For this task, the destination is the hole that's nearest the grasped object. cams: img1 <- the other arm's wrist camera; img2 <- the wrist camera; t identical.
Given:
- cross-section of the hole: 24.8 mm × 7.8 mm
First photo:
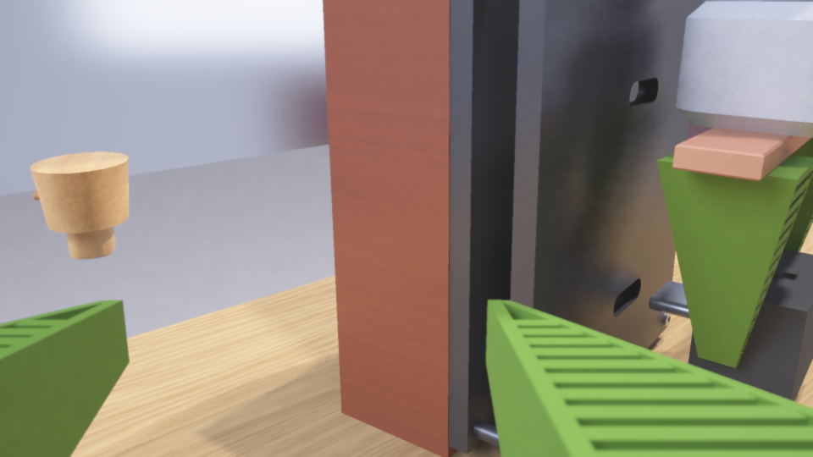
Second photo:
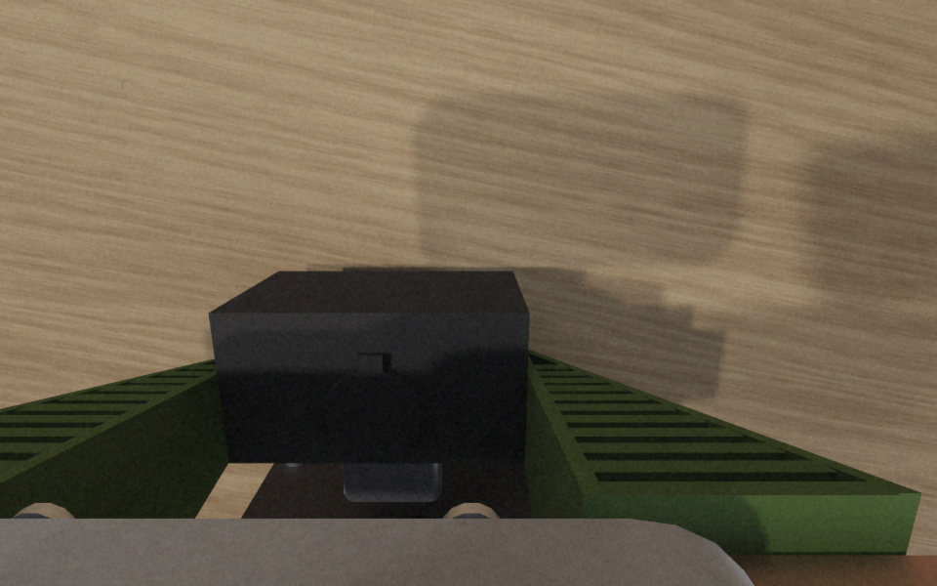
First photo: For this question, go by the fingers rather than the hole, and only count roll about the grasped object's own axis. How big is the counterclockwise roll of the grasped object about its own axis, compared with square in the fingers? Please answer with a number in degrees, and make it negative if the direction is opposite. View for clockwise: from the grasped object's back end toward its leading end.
0
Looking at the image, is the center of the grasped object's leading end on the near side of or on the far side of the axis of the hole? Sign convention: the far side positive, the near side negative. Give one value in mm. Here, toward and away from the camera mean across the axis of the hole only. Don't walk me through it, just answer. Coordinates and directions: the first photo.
15.3
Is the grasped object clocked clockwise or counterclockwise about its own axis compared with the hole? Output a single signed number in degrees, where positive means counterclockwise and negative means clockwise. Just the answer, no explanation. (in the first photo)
0
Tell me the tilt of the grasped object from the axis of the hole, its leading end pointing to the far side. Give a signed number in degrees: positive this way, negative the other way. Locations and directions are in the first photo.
0
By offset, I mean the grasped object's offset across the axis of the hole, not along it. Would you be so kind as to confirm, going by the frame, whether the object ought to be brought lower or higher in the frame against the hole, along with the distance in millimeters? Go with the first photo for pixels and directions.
Lower, 3.4 mm
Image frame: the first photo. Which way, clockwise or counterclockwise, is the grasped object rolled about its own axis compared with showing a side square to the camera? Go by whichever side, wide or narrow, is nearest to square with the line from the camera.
Counterclockwise
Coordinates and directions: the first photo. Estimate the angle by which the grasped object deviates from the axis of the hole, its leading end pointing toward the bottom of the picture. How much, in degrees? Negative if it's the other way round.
-1
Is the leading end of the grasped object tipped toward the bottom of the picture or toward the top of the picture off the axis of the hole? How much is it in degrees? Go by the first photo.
Up, 1°
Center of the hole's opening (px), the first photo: (627, 297)
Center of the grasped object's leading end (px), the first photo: (659, 294)
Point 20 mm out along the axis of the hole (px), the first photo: (689, 311)
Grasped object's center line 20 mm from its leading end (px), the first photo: (719, 308)
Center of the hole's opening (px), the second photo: (462, 524)
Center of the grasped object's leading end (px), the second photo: (393, 495)
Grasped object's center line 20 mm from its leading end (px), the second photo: (390, 414)
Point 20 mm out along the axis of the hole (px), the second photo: (462, 445)
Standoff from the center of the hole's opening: 5.5 mm
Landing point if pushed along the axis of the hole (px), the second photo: (394, 516)
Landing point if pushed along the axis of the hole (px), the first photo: (643, 290)
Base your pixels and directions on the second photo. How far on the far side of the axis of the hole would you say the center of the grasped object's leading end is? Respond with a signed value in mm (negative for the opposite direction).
4.1
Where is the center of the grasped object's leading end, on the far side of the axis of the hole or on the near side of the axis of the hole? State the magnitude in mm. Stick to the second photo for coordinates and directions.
Far side, 4.1 mm
